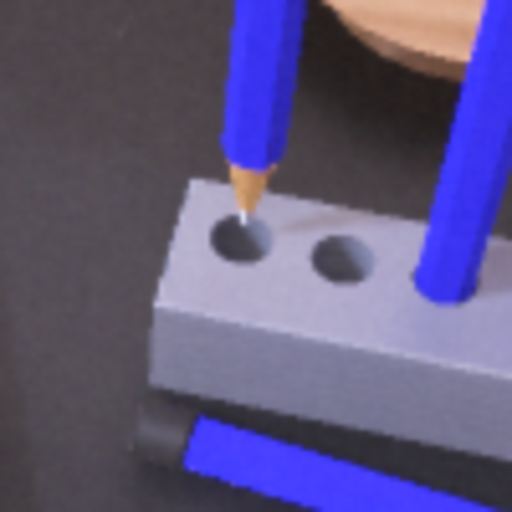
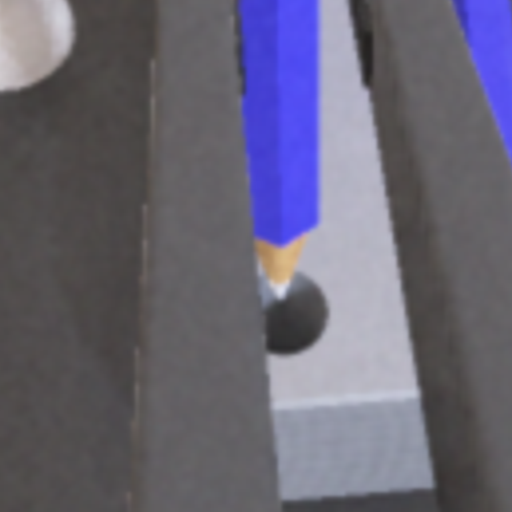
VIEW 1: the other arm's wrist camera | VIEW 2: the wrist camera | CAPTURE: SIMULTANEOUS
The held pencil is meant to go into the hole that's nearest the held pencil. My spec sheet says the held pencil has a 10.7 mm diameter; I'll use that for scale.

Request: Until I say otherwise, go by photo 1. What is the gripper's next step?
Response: It's lined up and straight, so push it straight in.
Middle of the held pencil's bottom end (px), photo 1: x=244, y=223
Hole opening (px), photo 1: x=242, y=239
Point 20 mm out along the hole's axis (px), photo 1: x=251, y=162
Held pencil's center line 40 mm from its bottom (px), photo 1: x=264, y=56
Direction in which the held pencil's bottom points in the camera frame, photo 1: [-0.04, 0.55, 0.83]
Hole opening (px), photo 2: x=282, y=311
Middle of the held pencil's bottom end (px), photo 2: x=279, y=293
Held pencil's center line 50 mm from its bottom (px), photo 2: x=273, y=38
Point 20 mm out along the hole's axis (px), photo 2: x=280, y=221
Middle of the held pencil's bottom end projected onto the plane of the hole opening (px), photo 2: x=280, y=310
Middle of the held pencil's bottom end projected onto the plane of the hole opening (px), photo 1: x=242, y=237
